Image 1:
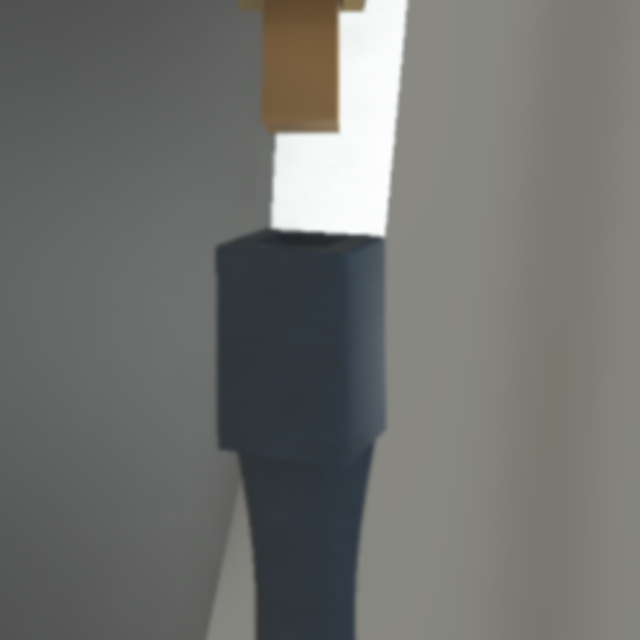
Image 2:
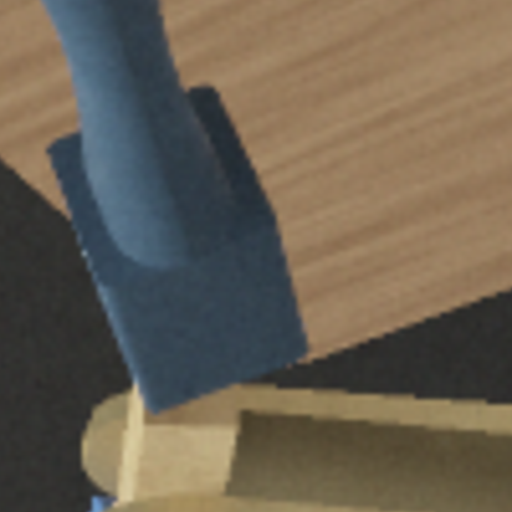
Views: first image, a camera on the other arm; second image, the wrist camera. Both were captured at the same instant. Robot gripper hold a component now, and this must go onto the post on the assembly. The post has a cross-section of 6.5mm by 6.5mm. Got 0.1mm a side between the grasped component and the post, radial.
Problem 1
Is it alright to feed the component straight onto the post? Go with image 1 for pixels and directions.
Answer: No. Swing the component's tail end 14 degrees closer to the camera, pivoting on its leading end. Twist it 17 degrees clockwise, as seen from its tail end. Then push it straight on.
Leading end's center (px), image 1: x=302, y=239
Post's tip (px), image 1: x=302, y=127
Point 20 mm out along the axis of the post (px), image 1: x=301, y=362
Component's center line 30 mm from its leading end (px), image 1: x=304, y=588
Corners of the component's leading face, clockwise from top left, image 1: x=211, y=245, x=265, y=227, x=387, y=234, x=344, y=253
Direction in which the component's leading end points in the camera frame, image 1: [-0.01, -1.00, 0.00]
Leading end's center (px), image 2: x=200, y=315
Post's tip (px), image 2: x=188, y=383
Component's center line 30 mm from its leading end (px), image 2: x=121, y=67
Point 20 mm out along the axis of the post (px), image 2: x=214, y=237
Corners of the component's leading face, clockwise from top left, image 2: x=92, y=276, x=249, y=217, x=314, y=357, x=148, y=419
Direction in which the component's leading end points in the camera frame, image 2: [0.27, 0.64, 0.72]
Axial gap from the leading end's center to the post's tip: 9.7 mm
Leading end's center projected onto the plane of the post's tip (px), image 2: x=188, y=383
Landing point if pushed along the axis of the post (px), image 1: x=302, y=127
